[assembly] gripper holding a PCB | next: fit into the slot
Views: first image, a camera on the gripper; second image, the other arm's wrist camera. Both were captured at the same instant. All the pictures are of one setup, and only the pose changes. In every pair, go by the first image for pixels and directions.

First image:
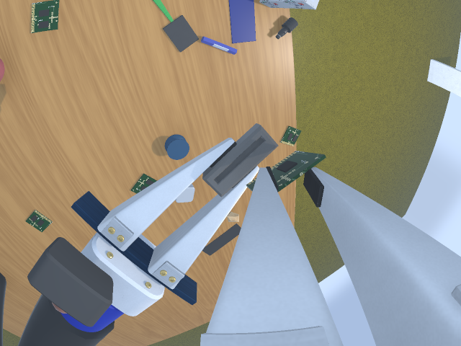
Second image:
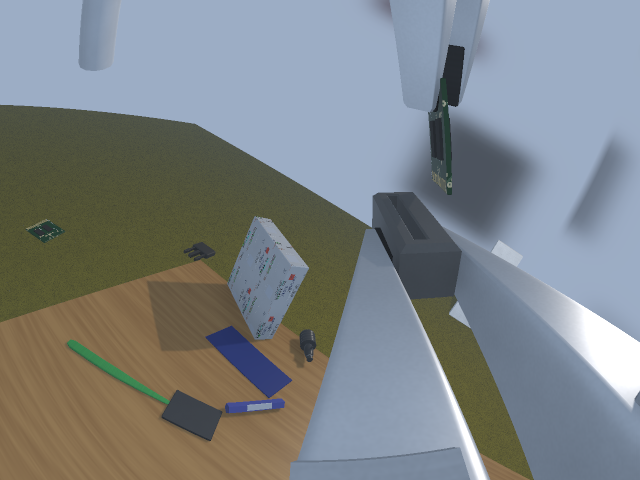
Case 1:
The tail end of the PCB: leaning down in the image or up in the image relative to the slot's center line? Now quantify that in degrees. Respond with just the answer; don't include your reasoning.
up, 8°
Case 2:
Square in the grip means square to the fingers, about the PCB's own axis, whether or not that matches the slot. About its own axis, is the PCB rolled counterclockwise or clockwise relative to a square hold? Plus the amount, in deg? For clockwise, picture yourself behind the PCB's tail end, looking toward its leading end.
counterclockwise, 32°
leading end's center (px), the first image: [272, 168]

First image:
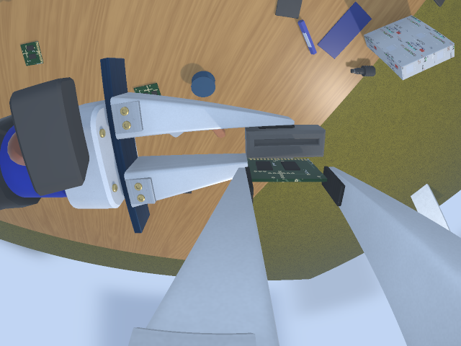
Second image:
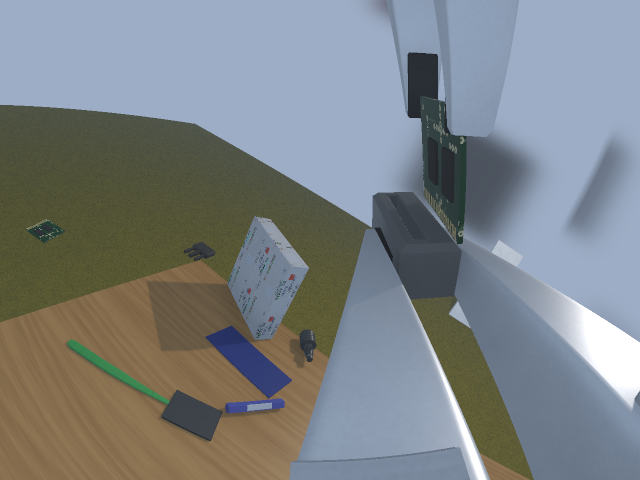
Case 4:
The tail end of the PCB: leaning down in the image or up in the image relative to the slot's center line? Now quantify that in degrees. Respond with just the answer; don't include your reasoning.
up, 5°
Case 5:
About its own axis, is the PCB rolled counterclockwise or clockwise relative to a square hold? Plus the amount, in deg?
0°
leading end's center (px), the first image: [278, 159]

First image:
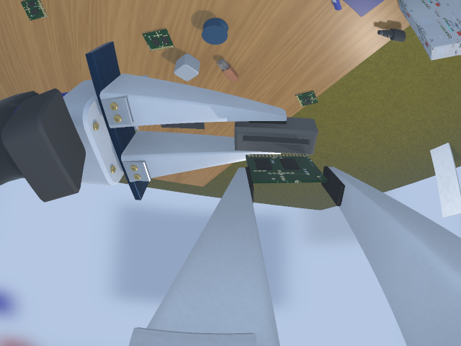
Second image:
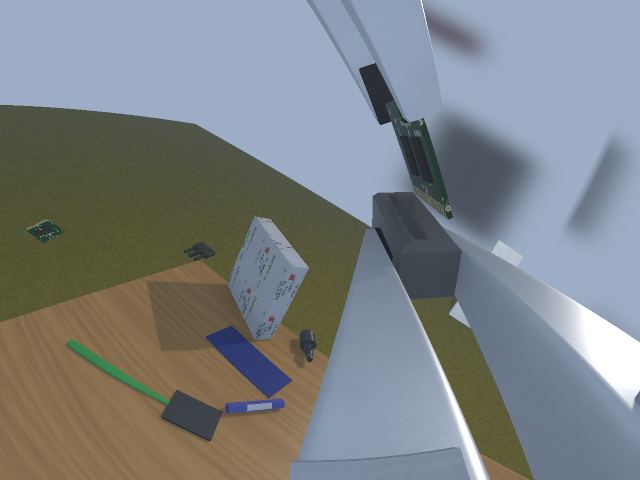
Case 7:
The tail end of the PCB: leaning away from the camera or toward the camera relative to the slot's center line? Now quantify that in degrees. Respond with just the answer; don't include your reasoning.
toward, 18°
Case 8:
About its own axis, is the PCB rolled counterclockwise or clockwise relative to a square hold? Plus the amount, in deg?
0°
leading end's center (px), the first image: [276, 155]
